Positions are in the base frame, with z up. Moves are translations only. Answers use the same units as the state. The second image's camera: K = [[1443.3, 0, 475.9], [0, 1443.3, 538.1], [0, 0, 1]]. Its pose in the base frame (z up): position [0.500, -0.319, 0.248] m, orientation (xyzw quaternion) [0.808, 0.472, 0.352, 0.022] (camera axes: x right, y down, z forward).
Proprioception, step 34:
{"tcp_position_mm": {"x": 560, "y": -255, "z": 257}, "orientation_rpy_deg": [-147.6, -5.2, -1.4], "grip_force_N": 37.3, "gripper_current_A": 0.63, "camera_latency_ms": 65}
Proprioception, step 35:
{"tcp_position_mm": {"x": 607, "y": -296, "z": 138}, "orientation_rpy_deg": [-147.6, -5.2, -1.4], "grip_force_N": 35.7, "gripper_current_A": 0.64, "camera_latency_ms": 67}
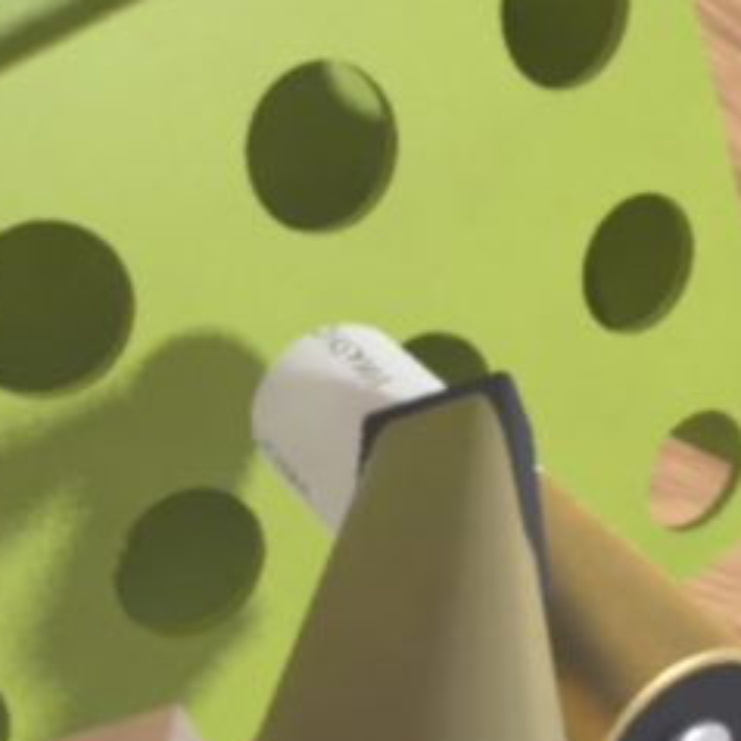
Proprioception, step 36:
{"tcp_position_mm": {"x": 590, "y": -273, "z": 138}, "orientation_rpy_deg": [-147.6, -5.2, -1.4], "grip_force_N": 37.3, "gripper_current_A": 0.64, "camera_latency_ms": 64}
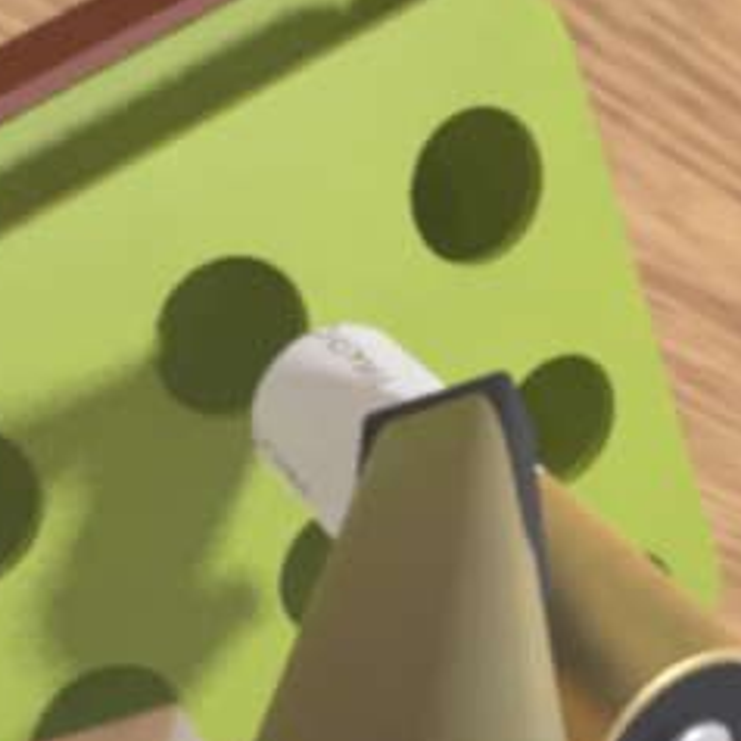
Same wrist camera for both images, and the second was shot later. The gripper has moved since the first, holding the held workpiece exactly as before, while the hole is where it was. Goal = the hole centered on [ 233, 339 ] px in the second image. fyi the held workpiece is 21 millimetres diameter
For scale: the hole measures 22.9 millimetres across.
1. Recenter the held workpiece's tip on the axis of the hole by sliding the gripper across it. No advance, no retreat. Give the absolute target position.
{"x": 590, "y": -273, "z": 138}
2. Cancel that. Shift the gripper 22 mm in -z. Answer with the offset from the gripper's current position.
{"x": 0, "y": 0, "z": -22}
